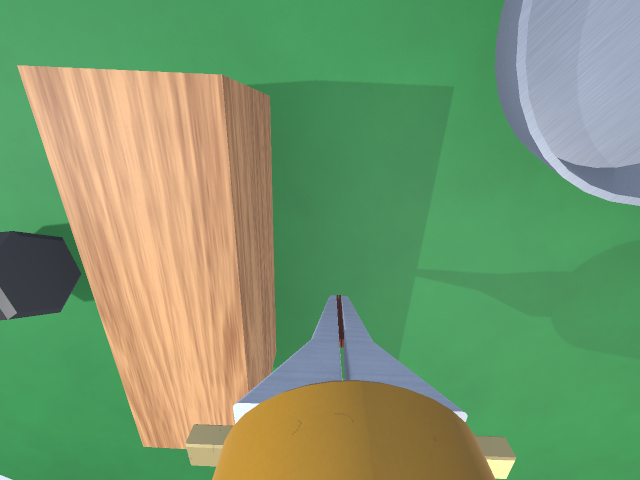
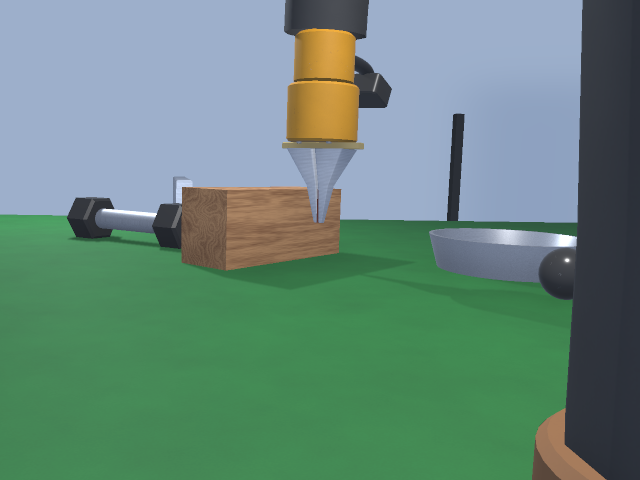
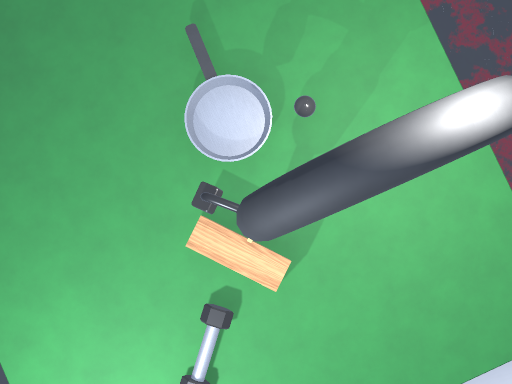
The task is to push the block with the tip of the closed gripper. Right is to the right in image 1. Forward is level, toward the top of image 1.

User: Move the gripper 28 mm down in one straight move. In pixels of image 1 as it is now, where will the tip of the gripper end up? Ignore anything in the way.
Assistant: [336, 271]

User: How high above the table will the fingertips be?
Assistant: 14 mm

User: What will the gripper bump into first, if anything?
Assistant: Nothing

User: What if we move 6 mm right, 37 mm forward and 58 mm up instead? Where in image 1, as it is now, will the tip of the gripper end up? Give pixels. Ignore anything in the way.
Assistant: [372, 310]

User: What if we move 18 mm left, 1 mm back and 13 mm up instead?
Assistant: [300, 316]
